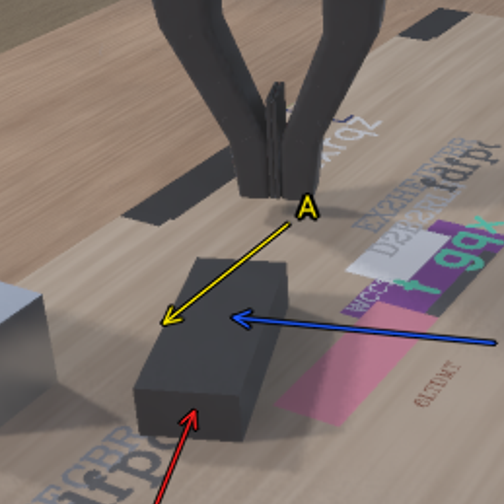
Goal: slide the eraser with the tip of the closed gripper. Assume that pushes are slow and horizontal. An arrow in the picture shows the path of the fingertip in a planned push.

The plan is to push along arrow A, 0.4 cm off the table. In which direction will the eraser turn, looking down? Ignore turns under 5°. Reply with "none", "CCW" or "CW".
CCW
